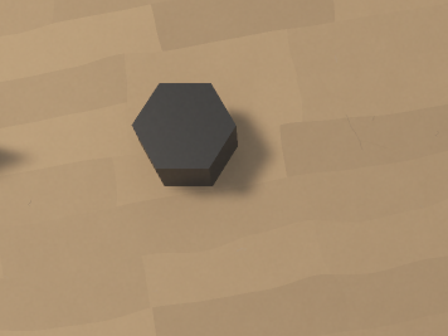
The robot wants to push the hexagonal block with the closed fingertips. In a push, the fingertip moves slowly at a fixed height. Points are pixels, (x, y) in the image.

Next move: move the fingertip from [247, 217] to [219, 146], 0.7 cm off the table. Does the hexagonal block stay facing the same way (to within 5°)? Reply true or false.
false
